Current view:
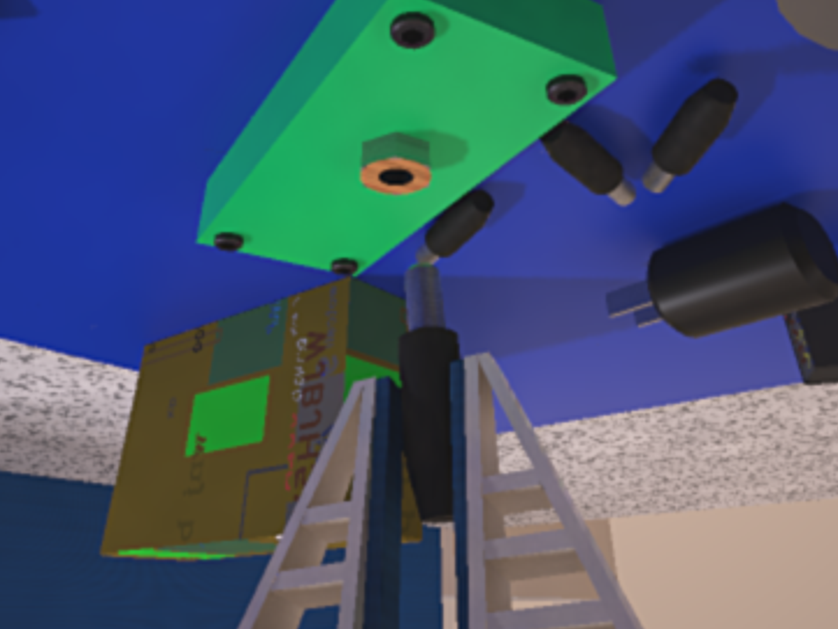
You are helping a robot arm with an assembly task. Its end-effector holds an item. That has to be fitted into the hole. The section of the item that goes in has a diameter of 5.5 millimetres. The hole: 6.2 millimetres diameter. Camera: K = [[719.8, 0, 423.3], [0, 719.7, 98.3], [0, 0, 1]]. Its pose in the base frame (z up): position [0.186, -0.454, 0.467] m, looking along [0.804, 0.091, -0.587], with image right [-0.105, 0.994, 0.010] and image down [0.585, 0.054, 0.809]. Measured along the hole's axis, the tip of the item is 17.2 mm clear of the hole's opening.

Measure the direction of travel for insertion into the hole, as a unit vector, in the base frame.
[0.00, 0.00, -1.00]
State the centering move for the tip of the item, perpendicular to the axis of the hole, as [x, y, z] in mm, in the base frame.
[2.1, -4.1, 0.0]
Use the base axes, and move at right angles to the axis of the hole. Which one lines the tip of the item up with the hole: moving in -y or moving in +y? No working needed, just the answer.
-y
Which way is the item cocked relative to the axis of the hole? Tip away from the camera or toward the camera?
away
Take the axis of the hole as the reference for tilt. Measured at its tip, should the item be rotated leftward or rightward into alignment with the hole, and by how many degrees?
Rightward, 4°
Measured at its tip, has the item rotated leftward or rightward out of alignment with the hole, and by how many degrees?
Leftward, 4°
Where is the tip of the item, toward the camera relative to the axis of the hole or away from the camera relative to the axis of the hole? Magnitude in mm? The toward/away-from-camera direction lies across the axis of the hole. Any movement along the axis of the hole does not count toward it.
toward, 1.7 mm
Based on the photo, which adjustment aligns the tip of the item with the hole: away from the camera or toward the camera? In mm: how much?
away, 1.7 mm
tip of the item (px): (421, 268)
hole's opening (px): (395, 177)
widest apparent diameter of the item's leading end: 25 px
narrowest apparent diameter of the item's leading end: 11 px
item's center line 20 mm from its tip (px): (433, 403)
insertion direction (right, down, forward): [-0.01, -0.81, 0.59]
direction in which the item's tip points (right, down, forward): [-0.08, -0.78, 0.62]
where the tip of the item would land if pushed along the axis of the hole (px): (420, 171)
